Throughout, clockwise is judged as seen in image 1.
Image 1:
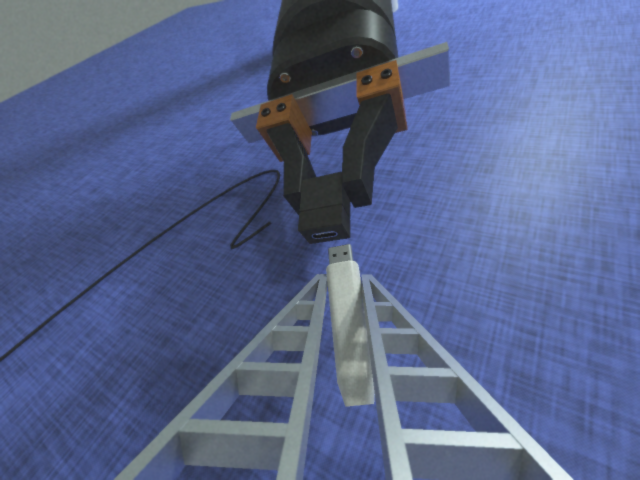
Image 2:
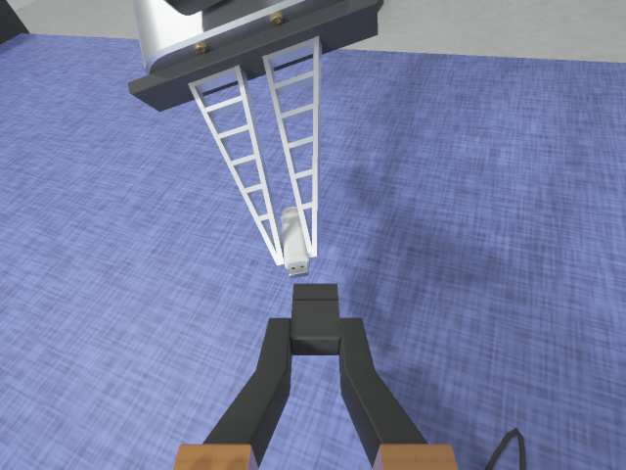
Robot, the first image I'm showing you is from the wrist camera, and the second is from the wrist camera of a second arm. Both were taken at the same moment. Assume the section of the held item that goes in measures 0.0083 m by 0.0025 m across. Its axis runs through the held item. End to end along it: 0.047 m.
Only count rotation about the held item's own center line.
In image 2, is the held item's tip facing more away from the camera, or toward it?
Toward
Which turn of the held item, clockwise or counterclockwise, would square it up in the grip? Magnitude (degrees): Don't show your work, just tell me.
Clockwise, 11°
